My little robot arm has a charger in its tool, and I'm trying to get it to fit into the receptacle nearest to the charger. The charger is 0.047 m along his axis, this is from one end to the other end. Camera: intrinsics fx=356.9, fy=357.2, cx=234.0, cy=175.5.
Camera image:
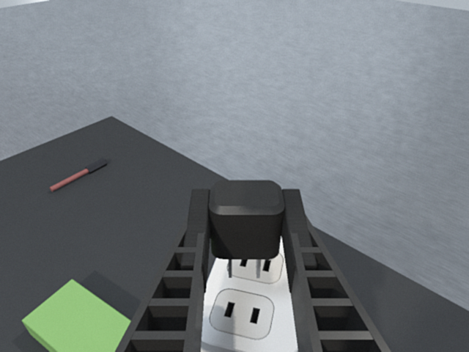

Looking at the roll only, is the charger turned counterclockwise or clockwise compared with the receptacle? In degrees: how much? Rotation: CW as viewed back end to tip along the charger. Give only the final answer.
Counterclockwise, 15 degrees

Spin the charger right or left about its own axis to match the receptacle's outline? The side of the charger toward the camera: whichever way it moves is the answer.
Left

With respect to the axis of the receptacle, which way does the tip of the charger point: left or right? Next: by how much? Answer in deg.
0 degrees

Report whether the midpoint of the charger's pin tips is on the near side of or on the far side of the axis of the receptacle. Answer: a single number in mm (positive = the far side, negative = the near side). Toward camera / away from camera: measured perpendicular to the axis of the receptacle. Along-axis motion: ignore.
+6

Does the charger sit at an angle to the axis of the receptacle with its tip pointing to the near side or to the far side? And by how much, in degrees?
Near side, 1 degree

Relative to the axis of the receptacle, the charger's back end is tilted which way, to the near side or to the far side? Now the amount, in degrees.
Far side, 1 degree

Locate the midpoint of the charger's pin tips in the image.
x=244, y=273

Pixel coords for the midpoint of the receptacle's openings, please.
x=242, y=312

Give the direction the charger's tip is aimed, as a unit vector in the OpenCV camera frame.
[0.00, 0.81, 0.59]

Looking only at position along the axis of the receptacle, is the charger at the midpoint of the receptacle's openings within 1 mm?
No

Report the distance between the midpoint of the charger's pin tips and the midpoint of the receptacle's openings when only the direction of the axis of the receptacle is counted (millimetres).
23 mm

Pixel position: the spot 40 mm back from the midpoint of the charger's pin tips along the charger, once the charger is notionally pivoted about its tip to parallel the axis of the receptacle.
x=245, y=208

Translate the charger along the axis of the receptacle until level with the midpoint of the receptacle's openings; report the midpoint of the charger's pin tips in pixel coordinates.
x=243, y=301
